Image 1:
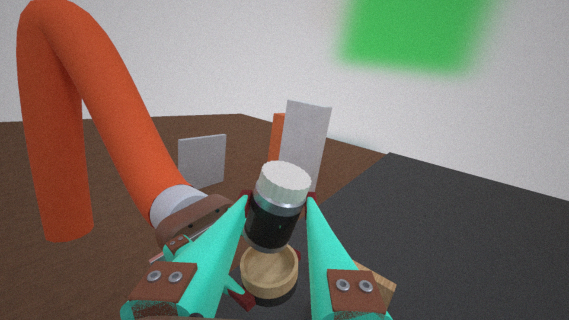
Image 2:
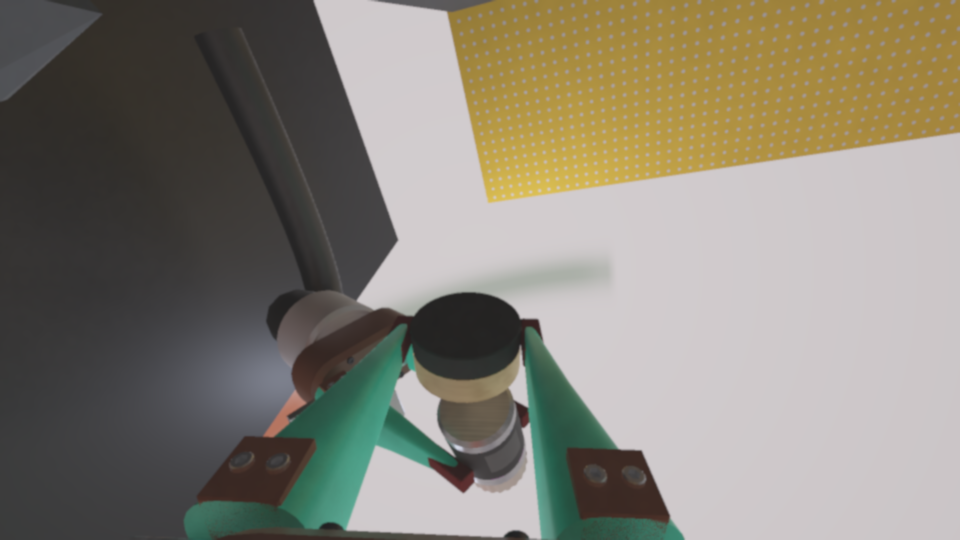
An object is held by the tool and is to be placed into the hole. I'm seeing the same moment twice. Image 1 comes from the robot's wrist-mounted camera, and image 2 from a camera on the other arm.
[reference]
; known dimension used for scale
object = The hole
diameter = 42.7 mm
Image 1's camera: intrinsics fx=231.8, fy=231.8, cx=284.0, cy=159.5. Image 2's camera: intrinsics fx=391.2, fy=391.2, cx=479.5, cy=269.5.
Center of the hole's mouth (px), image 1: (269,260)
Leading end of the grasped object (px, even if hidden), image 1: (265,235)
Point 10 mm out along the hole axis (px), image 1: (268,252)
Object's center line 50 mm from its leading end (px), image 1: (282,187)
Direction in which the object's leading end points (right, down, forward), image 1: [-0.28, 0.85, 0.45]
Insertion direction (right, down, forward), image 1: [0.00, 0.90, 0.44]
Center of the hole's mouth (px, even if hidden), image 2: (467,362)
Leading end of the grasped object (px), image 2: (474,406)
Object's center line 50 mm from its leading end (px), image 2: (492,450)
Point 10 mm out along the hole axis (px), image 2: (468,378)
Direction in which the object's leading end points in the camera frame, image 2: [-0.20, -0.73, -0.66]
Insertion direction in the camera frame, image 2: [-0.02, -0.87, -0.49]
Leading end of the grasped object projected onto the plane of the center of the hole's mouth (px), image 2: (473,372)
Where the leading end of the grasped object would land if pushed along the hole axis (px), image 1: (266,254)
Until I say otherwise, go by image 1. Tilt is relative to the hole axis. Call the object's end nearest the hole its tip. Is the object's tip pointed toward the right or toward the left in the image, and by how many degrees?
Toward the left, 16°
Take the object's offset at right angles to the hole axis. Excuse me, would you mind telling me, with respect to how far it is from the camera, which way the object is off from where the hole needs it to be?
Too far from the camera
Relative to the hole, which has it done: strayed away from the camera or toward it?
away
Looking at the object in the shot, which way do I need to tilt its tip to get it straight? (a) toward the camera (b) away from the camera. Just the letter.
a
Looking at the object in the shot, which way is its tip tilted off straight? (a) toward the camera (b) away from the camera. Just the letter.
b
